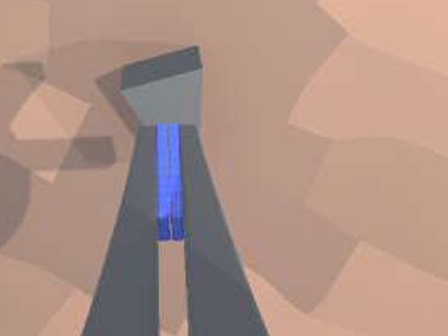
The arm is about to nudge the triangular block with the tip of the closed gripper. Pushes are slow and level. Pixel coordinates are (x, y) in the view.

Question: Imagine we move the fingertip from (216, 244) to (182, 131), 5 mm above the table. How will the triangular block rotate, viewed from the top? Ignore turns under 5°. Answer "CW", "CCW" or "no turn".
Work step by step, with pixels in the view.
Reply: In the view, it goes mostly up.
The center of mass is at (172, 105). Projected to the push's height, it's at (172, 98).
The push's line passes through the center of mass.
Pushing up, through the center of mass, slides it with almost no turn.
Answer: no turn
